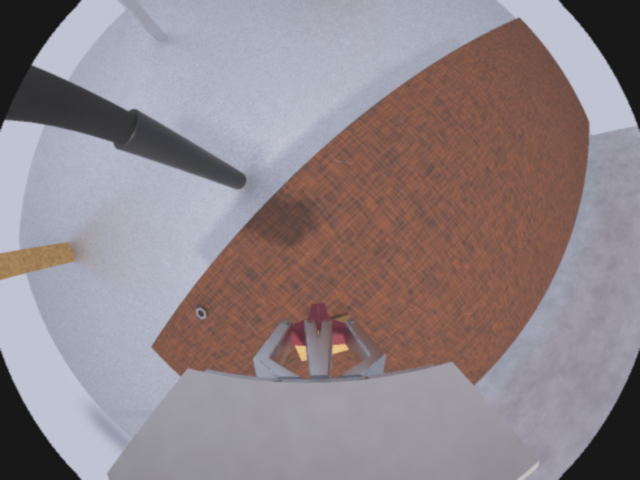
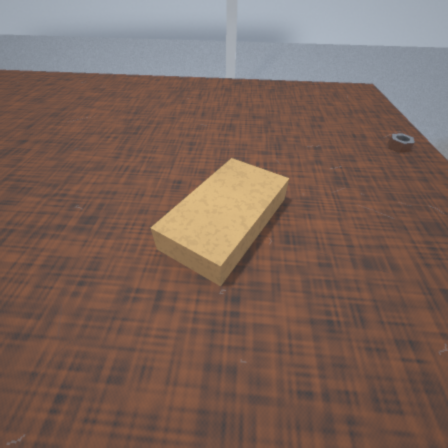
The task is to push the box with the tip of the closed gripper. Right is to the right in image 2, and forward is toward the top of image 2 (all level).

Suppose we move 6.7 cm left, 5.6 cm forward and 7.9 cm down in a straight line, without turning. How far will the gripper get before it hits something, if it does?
All the way
